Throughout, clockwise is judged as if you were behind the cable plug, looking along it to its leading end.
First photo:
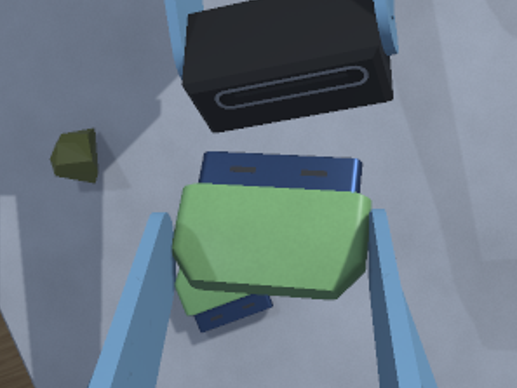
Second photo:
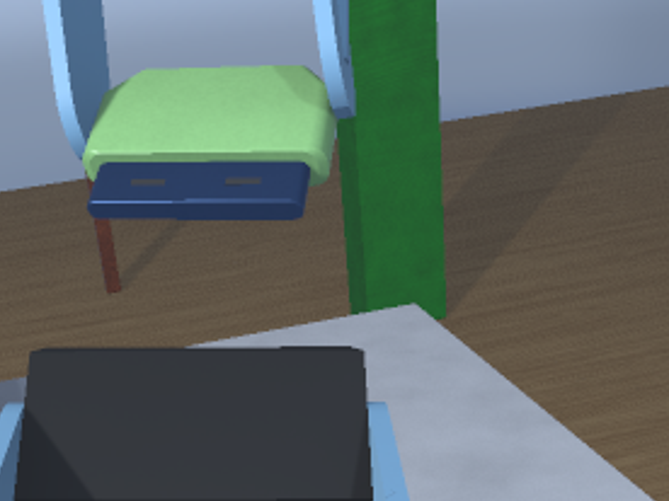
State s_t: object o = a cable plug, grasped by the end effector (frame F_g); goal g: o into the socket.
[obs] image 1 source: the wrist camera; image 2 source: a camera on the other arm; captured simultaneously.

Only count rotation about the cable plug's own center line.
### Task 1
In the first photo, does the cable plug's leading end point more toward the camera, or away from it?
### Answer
Away
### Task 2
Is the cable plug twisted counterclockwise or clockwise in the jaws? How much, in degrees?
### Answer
Counterclockwise, 6°
